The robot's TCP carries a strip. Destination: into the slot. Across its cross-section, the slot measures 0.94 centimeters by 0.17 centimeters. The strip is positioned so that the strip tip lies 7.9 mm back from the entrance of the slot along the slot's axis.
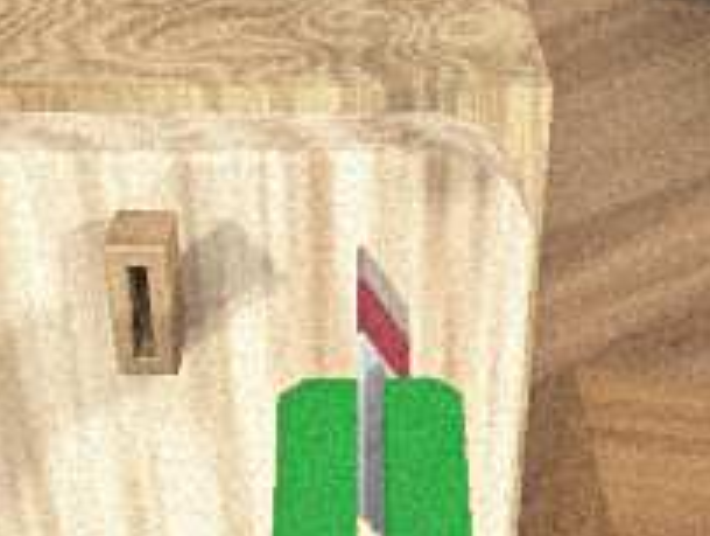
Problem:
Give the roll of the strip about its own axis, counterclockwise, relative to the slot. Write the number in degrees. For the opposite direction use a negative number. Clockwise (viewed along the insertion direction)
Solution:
+28
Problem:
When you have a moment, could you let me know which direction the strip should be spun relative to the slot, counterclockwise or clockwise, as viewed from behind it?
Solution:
Clockwise
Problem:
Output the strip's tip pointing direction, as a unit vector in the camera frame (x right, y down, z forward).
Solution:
[-0.01, -0.79, 0.61]
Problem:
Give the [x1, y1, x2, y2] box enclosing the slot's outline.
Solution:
[125, 268, 155, 358]
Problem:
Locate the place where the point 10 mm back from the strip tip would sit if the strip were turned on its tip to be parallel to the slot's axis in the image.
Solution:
(385, 338)
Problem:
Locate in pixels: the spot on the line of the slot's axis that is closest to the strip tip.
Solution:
(129, 358)
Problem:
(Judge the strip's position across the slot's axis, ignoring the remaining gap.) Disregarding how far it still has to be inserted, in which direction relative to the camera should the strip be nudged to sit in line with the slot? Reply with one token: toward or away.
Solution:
away
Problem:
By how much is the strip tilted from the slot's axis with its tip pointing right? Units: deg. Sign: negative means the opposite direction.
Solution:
-2
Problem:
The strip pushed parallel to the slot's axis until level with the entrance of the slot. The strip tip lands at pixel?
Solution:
(383, 237)
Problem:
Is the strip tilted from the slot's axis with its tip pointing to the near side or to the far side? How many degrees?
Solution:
Near side, 15°
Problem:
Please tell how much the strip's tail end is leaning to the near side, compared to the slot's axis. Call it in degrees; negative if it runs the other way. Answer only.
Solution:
-15
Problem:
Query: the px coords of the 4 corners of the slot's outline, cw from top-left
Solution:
(125, 268), (145, 268), (155, 358), (136, 358)
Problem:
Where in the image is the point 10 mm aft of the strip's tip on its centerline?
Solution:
(384, 365)
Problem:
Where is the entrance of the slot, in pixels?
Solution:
(141, 314)
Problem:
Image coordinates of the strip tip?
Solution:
(384, 279)
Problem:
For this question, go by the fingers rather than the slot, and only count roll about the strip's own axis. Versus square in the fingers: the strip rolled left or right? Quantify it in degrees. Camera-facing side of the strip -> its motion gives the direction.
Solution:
Left, 28°
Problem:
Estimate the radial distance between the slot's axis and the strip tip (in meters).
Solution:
0.024 m
